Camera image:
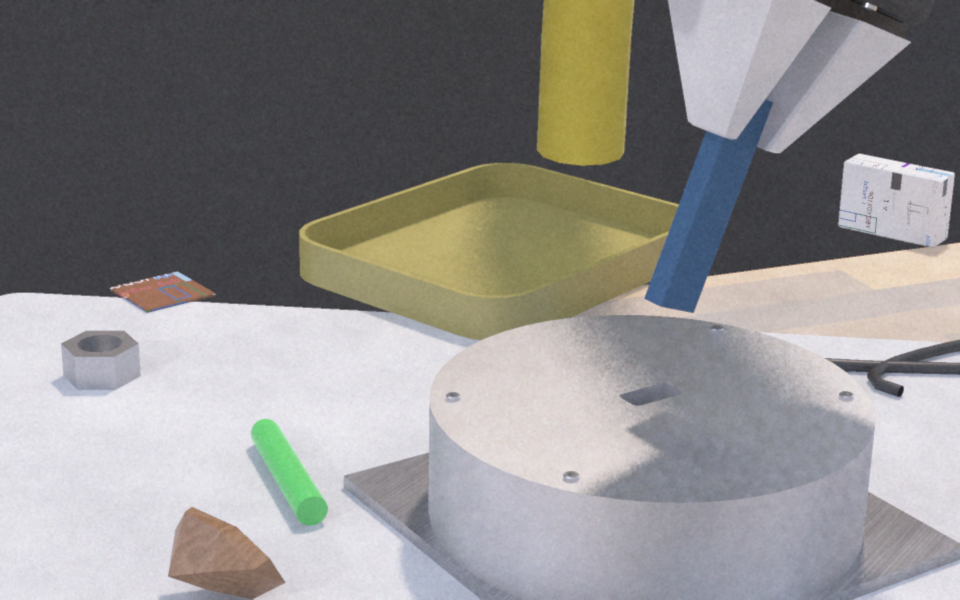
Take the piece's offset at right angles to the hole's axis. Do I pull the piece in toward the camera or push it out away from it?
Push it out away from the camera, 5 mm.
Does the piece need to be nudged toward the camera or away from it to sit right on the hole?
Away from it
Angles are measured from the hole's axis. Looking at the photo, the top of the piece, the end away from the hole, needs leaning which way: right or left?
left
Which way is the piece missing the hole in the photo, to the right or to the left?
It's missing it to the right.
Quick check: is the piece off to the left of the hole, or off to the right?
It's off to the right.
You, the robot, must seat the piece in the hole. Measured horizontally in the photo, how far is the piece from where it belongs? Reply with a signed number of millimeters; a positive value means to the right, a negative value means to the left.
+4 mm
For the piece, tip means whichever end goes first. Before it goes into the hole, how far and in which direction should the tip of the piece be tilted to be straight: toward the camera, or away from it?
14° away from the camera
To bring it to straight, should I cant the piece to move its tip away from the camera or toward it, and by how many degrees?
Tip away from the camera, 14°
